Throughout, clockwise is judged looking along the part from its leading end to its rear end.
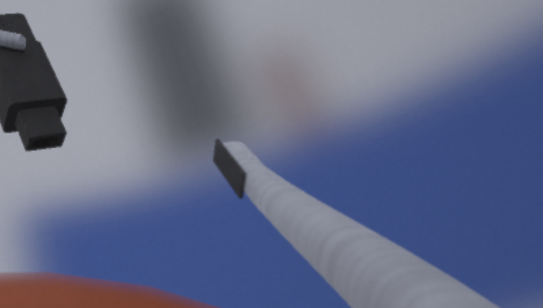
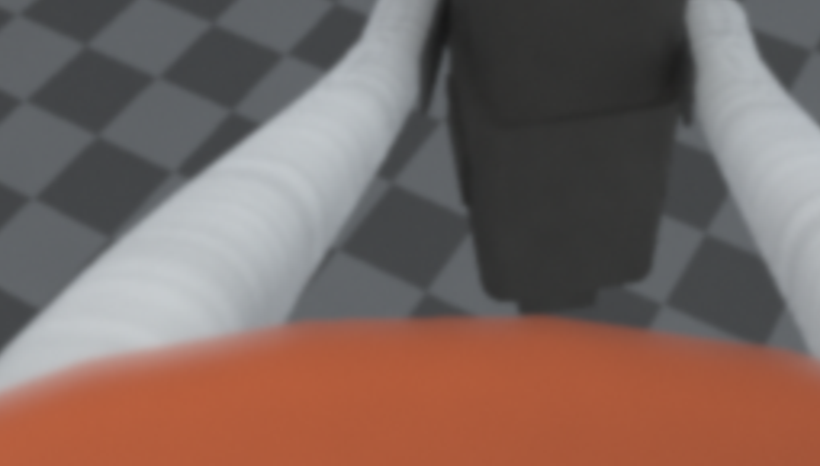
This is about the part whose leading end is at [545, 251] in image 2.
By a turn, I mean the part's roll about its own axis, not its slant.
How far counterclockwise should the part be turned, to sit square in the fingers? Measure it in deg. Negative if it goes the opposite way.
13

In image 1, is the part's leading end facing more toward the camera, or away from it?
toward

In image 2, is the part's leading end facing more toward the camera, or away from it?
away
